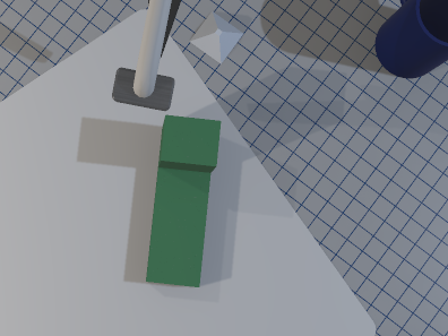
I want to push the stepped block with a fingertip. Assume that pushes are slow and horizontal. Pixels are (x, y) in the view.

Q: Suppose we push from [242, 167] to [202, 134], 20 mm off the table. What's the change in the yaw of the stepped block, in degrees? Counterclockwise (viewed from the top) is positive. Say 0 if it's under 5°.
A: 13
